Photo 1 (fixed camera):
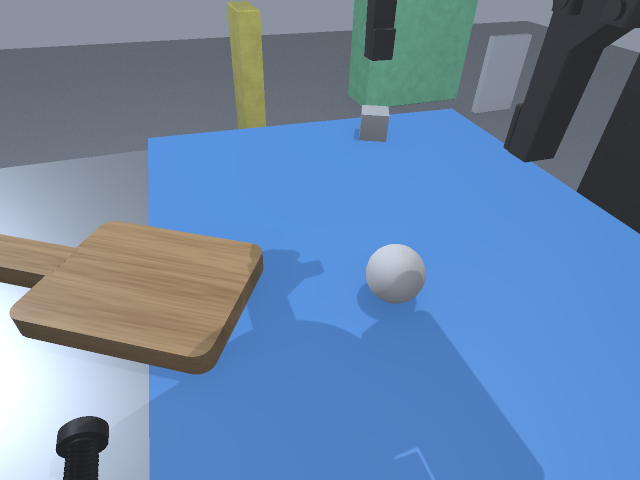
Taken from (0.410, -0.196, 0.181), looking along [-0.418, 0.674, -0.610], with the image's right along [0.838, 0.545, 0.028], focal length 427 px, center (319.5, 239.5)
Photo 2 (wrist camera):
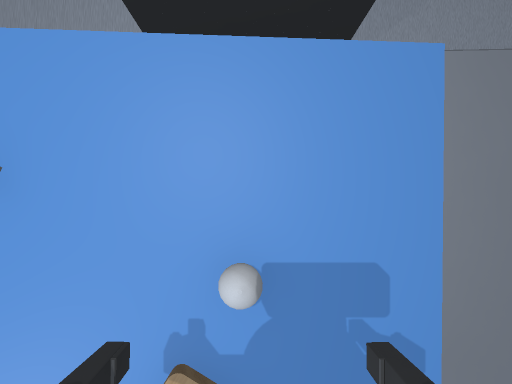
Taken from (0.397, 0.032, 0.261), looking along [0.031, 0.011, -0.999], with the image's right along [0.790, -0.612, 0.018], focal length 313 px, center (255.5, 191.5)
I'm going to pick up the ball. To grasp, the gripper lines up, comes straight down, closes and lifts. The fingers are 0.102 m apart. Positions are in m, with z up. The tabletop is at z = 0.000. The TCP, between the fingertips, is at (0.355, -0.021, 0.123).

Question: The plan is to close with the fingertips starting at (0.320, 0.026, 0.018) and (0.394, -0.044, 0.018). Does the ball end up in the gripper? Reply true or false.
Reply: true
